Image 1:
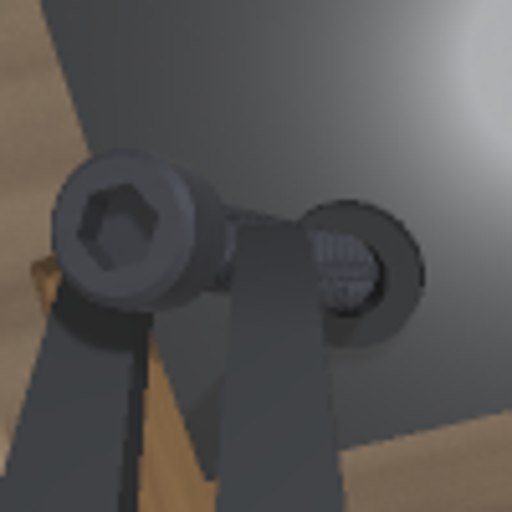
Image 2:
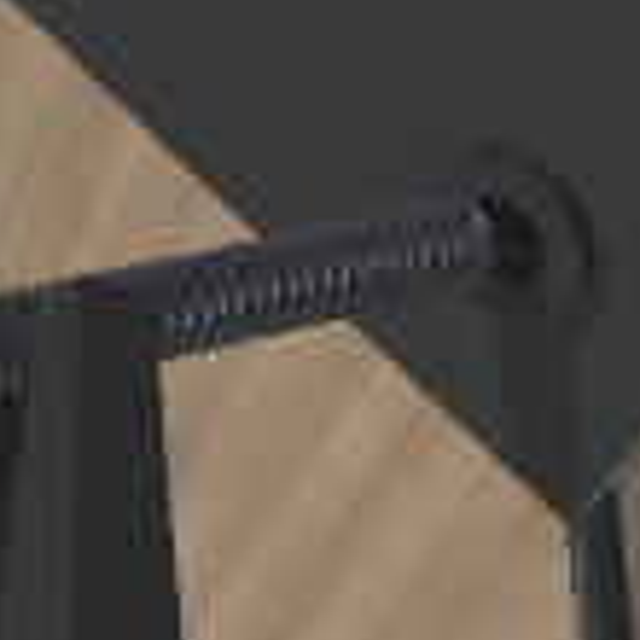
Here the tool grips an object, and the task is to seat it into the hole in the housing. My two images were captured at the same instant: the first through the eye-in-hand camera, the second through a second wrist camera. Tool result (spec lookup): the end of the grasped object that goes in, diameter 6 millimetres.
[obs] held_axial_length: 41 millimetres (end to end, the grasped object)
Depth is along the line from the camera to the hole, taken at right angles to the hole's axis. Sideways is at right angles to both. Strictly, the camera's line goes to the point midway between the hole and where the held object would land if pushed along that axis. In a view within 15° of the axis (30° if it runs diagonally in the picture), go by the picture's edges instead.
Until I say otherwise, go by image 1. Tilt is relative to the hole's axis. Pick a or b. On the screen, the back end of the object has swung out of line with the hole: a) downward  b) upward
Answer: b
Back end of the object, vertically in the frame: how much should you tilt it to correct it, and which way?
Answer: 20°, down
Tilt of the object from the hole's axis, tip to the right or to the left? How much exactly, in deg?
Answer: 8° right
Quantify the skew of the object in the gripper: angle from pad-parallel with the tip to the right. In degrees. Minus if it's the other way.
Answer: 14
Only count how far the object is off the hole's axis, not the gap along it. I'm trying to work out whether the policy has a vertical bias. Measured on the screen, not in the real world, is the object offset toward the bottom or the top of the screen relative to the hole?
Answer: Top
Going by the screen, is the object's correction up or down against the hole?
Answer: The correction is down on the screen.
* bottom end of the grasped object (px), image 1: [341, 272]
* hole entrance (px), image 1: [346, 278]
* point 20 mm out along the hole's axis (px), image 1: [291, 363]
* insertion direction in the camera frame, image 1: [0.11, -0.16, 0.98]
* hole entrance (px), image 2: [501, 240]
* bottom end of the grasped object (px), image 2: [468, 242]
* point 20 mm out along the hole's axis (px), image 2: [300, 395]
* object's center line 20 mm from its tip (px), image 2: [183, 305]
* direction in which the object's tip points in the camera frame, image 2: [0.83, -0.14, 0.54]
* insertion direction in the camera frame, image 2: [0.60, -0.38, 0.71]
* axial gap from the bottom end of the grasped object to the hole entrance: 2 mm
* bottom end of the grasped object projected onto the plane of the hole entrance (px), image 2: [490, 224]
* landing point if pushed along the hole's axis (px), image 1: [347, 263]
